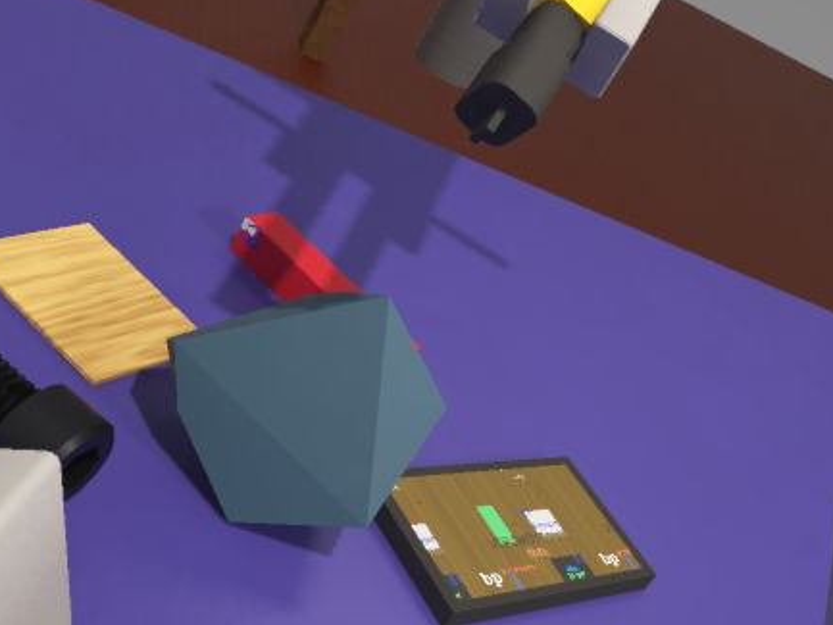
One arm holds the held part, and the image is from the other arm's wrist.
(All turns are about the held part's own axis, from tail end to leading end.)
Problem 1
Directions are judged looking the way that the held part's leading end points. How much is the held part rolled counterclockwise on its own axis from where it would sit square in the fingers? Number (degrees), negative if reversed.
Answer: 16
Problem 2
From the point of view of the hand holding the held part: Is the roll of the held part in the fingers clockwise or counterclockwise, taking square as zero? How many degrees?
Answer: counterclockwise, 16°
